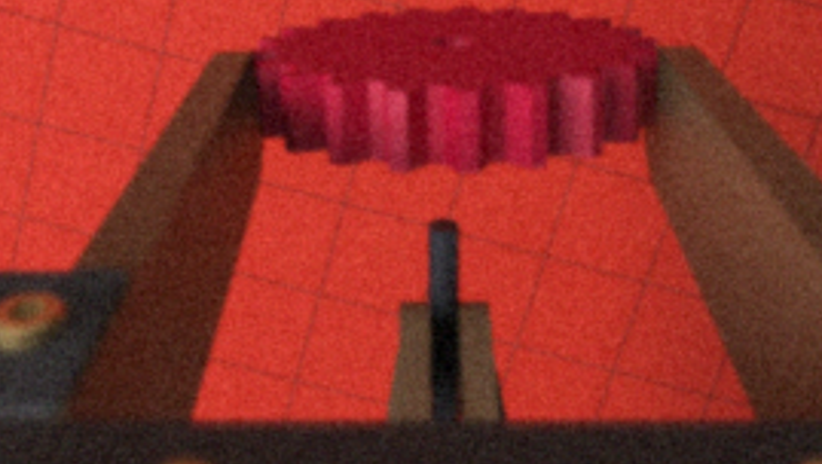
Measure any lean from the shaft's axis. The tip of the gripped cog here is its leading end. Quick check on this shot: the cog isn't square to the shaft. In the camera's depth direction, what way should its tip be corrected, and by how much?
Away from the camera, 6°
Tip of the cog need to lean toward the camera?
No
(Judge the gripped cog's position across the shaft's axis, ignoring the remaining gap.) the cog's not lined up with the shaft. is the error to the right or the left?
to the right
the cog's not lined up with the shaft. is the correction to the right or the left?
to the left
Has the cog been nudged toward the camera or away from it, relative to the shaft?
Toward it
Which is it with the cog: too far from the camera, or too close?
Too close to the camera, 24.1 mm.
